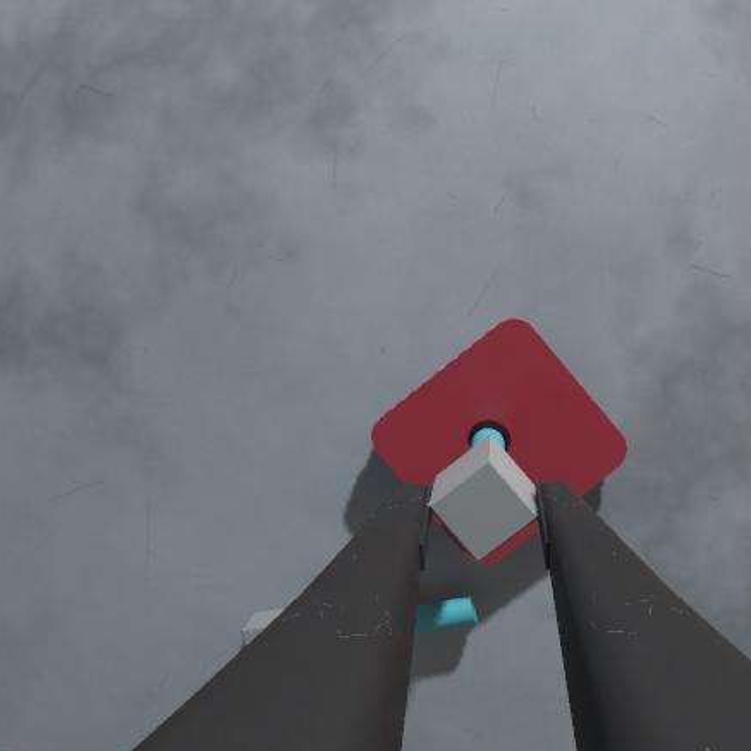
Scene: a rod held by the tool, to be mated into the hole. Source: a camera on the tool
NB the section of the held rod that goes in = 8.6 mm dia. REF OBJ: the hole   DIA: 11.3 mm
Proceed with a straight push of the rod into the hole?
Yes. It's lined up and straight, so push it straight in.
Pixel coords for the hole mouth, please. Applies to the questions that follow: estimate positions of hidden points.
(488, 442)
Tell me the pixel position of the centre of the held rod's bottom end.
(488, 444)
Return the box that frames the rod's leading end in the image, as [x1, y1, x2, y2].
[471, 428, 504, 460]
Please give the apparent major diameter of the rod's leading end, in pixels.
33
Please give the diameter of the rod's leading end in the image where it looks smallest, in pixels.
31
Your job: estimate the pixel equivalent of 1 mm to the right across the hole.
3.7
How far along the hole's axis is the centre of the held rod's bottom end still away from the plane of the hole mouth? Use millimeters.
Unclear when looking along the axis: probably 2 to 27 mm. A side view would settle it.
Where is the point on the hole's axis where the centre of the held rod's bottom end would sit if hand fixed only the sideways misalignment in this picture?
(488, 447)
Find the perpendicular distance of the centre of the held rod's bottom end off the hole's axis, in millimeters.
0.8
